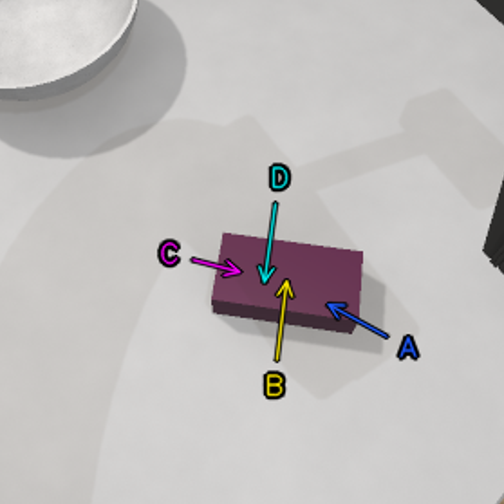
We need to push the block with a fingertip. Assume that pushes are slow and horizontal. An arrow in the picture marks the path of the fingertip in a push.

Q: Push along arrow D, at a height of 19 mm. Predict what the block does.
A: It slides, and turns counterclockwise by about 35° (seen from above).
